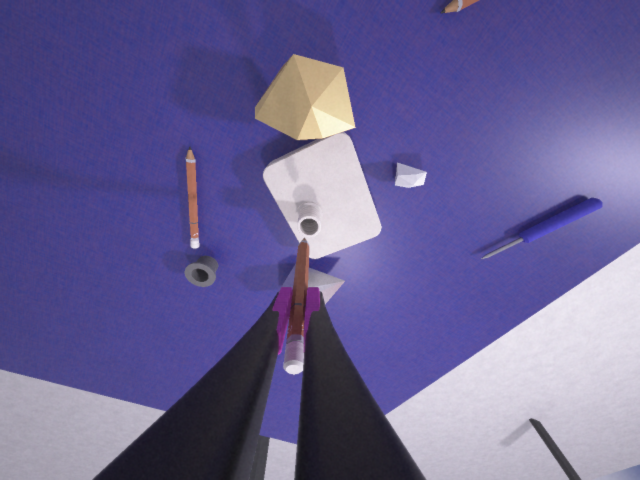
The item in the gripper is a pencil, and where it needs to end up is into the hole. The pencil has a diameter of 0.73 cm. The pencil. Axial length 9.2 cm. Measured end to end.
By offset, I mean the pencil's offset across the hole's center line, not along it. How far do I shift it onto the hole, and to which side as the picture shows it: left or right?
2.5 mm to the right
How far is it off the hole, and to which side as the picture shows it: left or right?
2.5 mm to the left
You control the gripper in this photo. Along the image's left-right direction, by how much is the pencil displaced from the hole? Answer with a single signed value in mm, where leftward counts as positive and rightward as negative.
+2.5 mm
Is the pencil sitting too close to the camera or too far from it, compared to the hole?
Too far
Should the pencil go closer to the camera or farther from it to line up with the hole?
Closer
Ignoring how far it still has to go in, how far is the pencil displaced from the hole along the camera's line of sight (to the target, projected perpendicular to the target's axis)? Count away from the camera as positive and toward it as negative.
+1.3 mm
